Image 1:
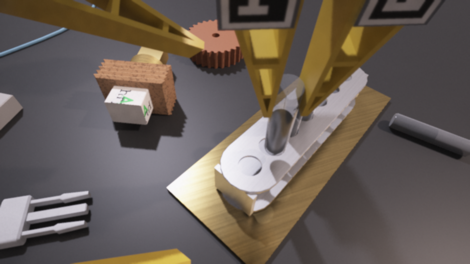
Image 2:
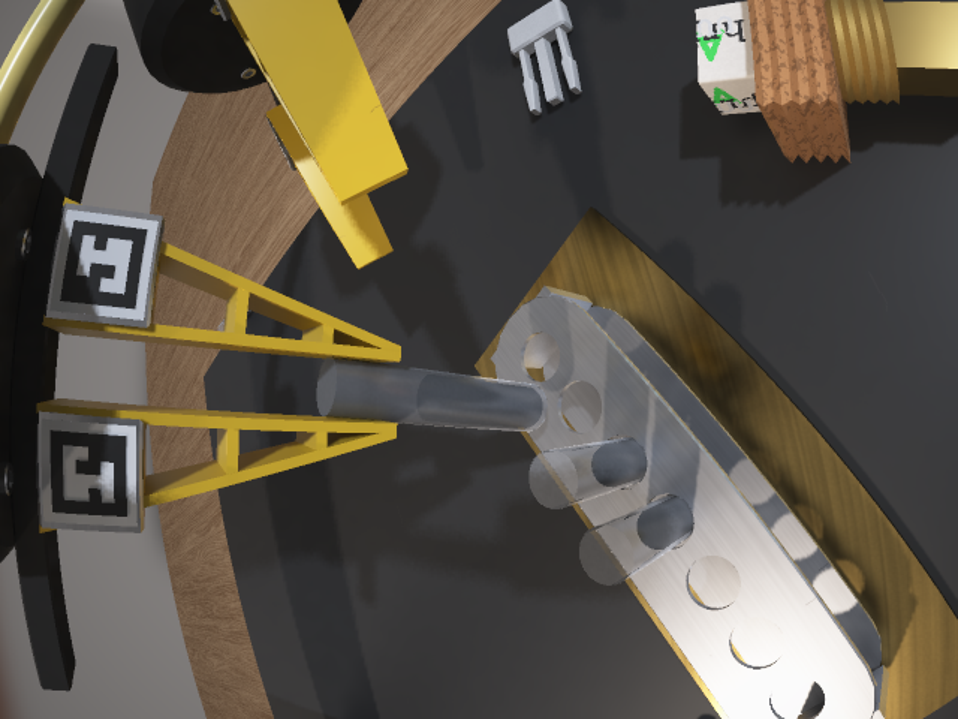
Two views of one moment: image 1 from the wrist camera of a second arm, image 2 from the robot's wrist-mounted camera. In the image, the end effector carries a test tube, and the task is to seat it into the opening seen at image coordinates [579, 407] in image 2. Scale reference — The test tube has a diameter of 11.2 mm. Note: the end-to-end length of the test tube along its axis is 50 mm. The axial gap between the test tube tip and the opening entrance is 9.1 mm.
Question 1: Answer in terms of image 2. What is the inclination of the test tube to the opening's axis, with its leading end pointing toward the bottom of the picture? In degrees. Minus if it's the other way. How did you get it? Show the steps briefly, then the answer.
Leading end at (532, 408)
30 mm back along its center line: (420, 396)
If it were straight, that would be at (436, 411)
The difference has a component of 15.9 px toward the top of the picture
At about 5.12 px/mm, that's 15.9 / 5.12 = 3.1 mm
Its rear end leans asin(3.1 / 30) = 6° that way, so its leading end points toward the bottom of the picture
Final answer: 6

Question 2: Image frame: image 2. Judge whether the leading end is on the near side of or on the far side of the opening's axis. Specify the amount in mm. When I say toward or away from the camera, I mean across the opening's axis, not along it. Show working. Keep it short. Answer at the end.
Image 2: leading end at (532, 408), opening at (579, 407)
Image 1: leading end at (274, 146), opening at (269, 146)
Let g be the gap along the axis, d the offset away from image 2's camera, and s the offset downward in image 2
s ≈ -0.3 mm
In image 2 it looks 10.8 mm out along the axis: 0.54 g + 0.84 d = 10.8
In image 1 it looks 0.3 mm out along the axis: 0.61 g - 0.73 d + 0.31 s = 0.3
Solving: g = 9.1 mm, d = 7.0 mm
Final answer: Far side, 7.0 mm

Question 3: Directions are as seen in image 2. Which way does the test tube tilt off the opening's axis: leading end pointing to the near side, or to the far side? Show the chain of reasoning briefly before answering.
Leading end at (532, 408)
30 mm back along its center line: (420, 396)
If it were straight, that would be at (436, 411)
The difference has a component of 18.3 px to the far side
At about 3.34 px/mm, that's 18.3 / 3.34 = 5.5 mm
Its rear end leans asin(5.5 / 30) = 11° that way, so its leading end points to the near side
Final answer: Near side
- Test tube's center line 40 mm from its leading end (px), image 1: (284, 102)
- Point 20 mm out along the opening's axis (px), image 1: (275, 122)
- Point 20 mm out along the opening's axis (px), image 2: (527, 409)
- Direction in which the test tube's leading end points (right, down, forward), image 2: [0.82, 0.13, 0.55]
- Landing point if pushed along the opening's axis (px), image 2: (555, 407)
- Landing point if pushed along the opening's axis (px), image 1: (272, 156)

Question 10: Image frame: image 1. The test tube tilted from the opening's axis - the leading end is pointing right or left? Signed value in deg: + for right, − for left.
1

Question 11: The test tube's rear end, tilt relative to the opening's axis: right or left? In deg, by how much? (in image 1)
Left, 1°
